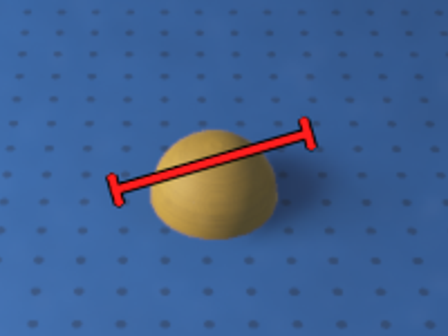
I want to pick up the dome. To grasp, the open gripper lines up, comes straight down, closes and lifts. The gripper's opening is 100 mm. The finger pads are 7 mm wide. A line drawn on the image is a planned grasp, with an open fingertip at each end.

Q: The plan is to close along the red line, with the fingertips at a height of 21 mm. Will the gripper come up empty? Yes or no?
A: Yes
